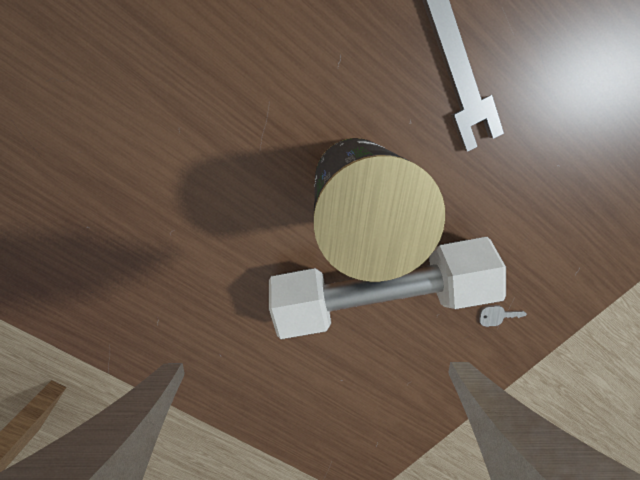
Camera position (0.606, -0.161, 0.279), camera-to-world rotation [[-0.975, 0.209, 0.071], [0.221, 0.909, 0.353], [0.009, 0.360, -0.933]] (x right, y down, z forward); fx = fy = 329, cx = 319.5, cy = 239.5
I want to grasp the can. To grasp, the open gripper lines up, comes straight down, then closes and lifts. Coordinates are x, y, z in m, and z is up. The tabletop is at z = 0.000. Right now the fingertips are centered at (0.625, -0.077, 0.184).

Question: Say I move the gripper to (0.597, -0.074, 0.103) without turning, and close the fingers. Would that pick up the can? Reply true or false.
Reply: false

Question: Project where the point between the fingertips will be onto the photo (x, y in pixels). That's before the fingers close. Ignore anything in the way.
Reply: (363, 263)
